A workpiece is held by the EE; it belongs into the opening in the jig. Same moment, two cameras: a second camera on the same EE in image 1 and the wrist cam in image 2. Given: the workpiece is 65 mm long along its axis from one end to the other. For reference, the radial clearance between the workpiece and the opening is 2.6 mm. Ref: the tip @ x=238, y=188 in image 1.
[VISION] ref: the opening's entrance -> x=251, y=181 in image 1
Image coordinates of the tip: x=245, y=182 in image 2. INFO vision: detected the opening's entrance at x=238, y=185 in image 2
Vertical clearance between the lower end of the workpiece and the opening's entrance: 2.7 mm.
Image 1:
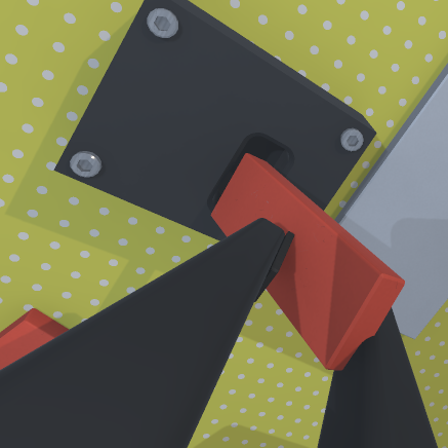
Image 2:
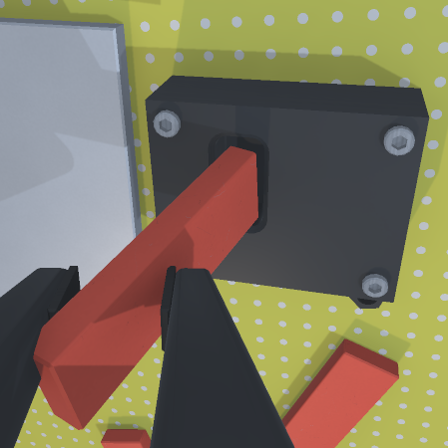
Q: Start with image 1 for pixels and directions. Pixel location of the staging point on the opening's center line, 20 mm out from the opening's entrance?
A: x=251, y=211

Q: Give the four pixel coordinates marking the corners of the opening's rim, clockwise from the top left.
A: x=253, y=133, x=293, y=155, x=248, y=225, x=208, y=206

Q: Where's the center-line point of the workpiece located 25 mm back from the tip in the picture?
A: x=275, y=227

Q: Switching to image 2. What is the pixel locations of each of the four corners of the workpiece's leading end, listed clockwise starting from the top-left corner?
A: x=232, y=146, x=255, y=153, x=257, y=215, x=236, y=208

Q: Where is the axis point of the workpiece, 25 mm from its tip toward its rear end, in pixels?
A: x=188, y=244

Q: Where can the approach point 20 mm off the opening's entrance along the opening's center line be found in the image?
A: x=219, y=226

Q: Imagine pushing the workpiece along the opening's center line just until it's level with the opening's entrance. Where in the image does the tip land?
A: x=247, y=177

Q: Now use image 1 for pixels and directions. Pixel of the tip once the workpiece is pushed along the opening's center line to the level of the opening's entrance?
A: x=238, y=184

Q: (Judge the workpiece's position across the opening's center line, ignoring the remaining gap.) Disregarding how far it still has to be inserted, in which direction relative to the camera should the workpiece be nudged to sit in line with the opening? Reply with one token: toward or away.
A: toward

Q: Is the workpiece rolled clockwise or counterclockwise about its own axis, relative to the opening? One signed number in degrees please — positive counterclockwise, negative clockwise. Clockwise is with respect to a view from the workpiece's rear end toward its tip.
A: -1

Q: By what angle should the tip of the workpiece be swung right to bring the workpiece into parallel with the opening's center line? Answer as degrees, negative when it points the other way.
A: 21

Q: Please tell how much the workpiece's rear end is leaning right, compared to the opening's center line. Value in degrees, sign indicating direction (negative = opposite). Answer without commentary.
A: 21
